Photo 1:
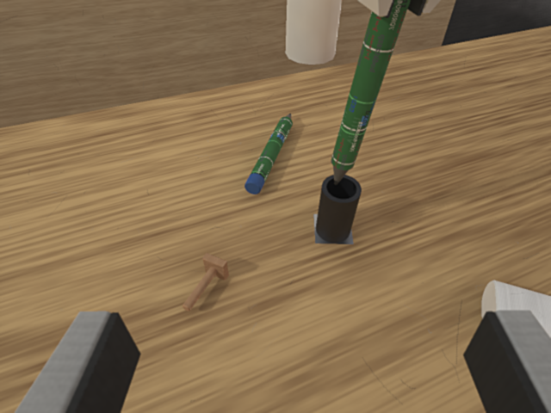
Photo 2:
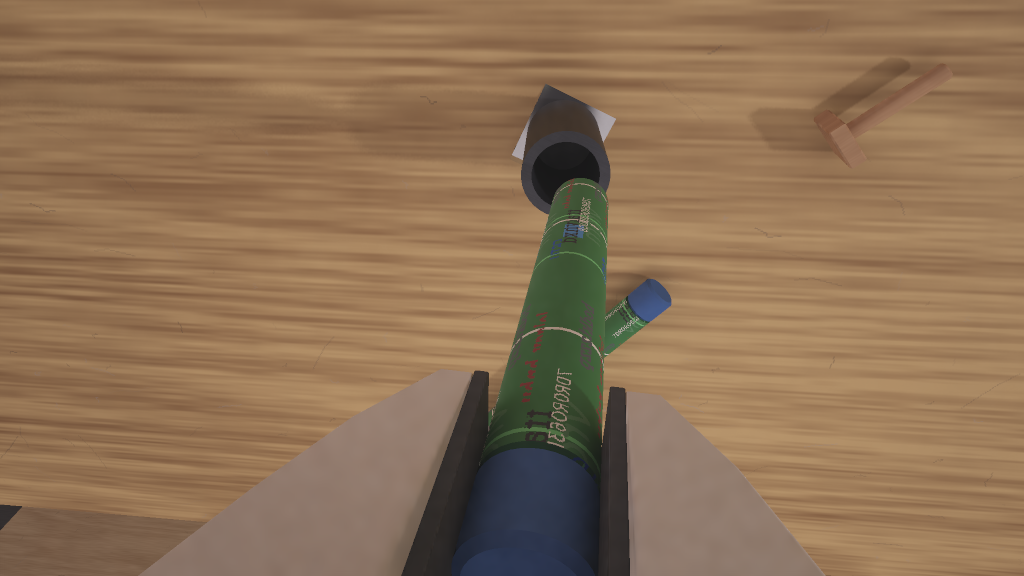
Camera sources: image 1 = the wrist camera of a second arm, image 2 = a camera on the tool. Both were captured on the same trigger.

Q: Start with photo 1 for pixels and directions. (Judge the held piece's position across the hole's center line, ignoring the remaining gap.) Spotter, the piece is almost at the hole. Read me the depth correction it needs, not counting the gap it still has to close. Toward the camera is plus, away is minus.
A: -2.8 mm

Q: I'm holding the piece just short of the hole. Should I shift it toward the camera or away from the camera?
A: I should shift it away from the camera.

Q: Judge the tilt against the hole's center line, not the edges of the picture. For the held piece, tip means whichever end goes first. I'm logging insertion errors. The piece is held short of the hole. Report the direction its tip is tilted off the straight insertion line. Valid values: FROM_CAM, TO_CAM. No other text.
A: TO_CAM

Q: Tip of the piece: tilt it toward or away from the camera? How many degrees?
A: Away, 3°

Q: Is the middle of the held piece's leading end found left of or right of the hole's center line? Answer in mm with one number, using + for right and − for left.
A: -3.8

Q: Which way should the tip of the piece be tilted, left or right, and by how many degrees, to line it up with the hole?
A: Right, 5 degrees
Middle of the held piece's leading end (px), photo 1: (335, 184)
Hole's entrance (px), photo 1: (341, 187)
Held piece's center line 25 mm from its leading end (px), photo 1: (345, 152)
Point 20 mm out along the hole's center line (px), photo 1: (346, 163)
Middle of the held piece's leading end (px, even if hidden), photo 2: (583, 182)
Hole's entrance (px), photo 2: (565, 175)
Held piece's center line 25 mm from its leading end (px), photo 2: (578, 216)
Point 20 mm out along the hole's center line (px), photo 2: (567, 201)
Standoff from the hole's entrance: 5.0 mm
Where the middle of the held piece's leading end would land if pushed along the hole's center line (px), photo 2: (582, 176)
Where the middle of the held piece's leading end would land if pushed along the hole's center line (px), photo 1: (334, 189)

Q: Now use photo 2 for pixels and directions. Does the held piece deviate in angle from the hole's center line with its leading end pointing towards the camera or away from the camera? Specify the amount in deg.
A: 1° away
